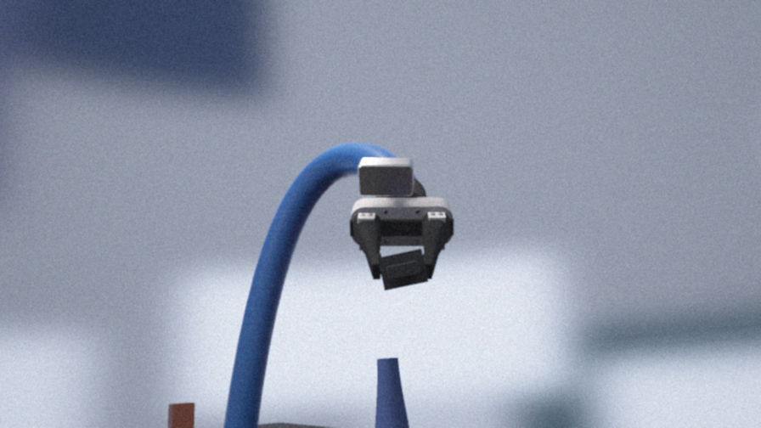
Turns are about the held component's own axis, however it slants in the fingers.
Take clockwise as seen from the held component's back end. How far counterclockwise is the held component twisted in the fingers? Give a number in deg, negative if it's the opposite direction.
-11
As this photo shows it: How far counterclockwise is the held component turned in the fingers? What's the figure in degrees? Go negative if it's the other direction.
11
